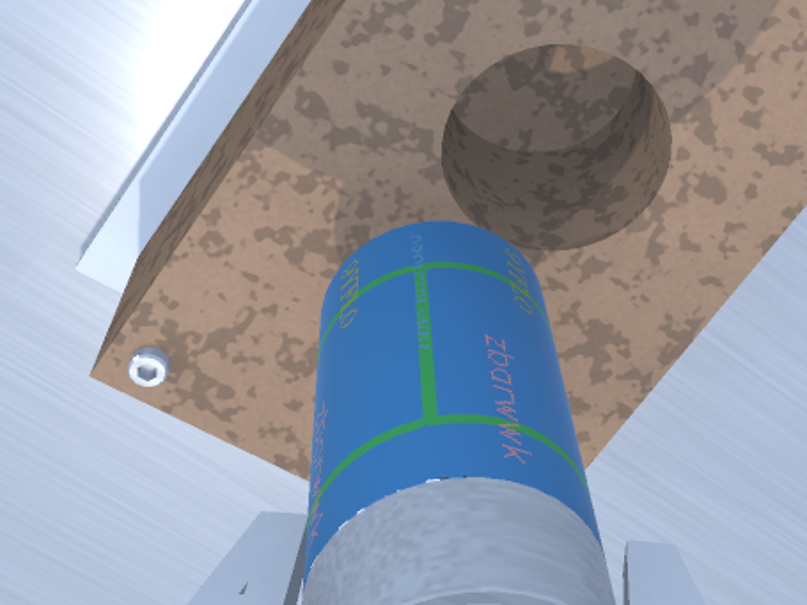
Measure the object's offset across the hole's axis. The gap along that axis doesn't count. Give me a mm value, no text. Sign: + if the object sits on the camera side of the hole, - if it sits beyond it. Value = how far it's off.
-14
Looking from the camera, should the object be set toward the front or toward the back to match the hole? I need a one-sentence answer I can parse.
It should be set toward the front.
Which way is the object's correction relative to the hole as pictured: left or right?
Right
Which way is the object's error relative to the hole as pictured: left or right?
Left
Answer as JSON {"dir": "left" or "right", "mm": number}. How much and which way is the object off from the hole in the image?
{"dir": "left", "mm": 17}
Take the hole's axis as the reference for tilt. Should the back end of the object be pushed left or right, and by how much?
Left, 2.8°
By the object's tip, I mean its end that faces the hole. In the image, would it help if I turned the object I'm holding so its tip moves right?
Yes
